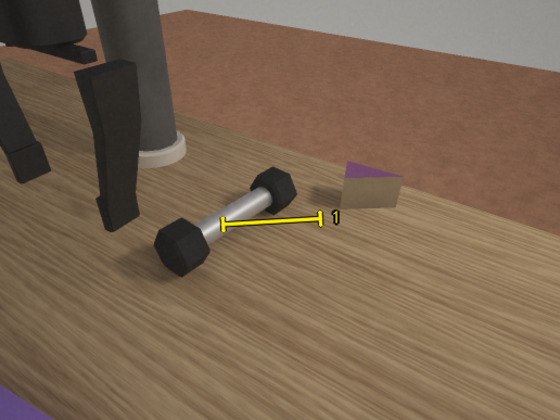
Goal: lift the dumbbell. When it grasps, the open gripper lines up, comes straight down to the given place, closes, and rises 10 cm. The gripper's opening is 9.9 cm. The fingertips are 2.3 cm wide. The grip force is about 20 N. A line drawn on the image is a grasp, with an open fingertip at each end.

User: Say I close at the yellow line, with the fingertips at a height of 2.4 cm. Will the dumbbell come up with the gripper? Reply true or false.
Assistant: false
